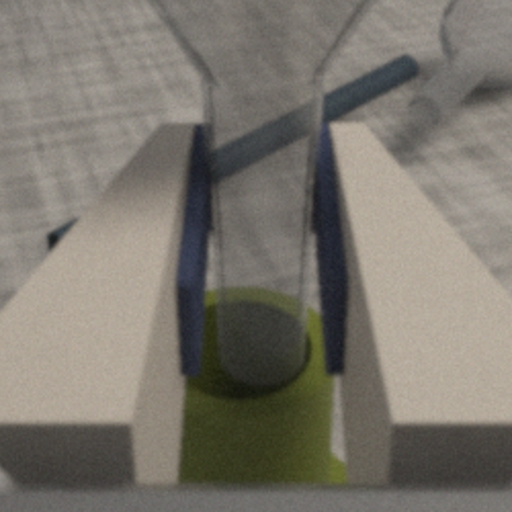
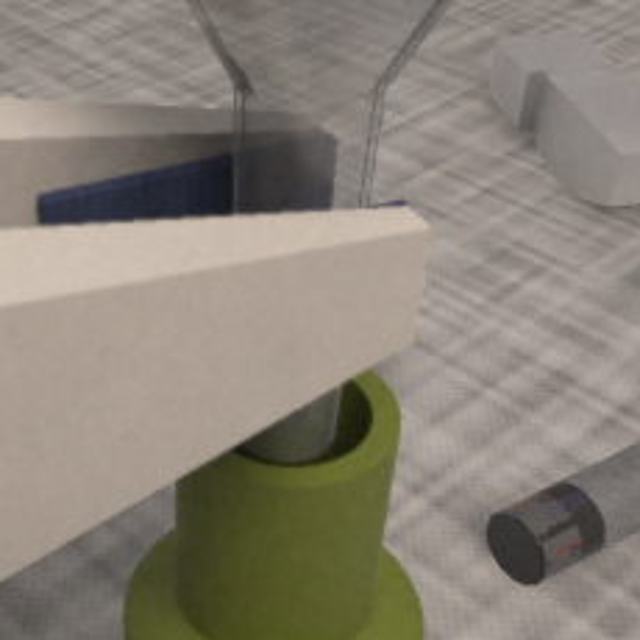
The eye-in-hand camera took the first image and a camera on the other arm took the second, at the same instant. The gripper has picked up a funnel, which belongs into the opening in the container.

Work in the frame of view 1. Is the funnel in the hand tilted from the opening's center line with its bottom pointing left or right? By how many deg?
0.1° right
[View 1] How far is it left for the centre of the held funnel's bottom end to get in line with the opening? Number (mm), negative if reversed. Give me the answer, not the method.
3
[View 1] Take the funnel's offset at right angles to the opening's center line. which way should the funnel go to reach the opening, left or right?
left
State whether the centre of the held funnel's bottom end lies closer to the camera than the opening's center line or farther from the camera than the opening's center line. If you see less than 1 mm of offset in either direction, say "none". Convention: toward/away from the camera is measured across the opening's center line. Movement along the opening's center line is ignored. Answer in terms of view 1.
Closer
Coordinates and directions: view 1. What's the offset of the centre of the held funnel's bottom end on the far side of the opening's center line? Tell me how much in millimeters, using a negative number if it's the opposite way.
-2
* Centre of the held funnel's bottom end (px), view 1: [262, 354]
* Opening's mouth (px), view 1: [239, 346]
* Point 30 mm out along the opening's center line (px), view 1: [236, 154]
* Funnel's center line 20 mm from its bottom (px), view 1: [262, 230]
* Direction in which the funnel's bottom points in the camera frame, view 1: [0.00, 0.87, 0.49]
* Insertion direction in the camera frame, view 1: [0.00, 0.87, 0.48]
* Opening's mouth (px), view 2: [287, 410]
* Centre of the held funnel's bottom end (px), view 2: [285, 428]
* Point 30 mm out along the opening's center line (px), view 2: [304, 177]
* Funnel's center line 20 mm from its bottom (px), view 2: [295, 280]
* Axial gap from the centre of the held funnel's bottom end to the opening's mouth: 0 mm
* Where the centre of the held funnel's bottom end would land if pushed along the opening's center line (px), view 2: [285, 429]
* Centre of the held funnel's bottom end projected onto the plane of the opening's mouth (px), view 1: [262, 355]
